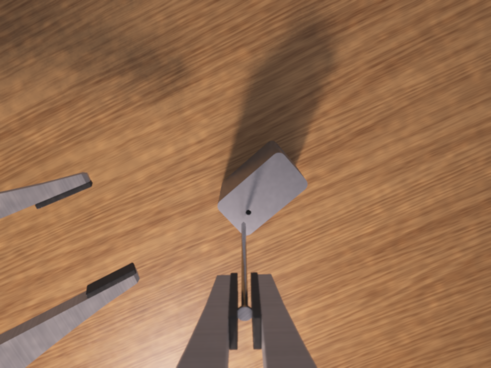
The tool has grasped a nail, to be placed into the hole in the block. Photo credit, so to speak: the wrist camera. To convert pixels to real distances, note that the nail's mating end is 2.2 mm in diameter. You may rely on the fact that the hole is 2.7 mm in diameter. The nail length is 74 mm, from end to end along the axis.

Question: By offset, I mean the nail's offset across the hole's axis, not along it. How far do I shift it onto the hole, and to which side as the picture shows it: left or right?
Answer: 2.7 mm to the right
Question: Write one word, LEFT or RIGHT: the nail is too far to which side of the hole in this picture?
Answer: LEFT
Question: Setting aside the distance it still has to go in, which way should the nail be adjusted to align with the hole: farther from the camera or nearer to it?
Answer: Nearer
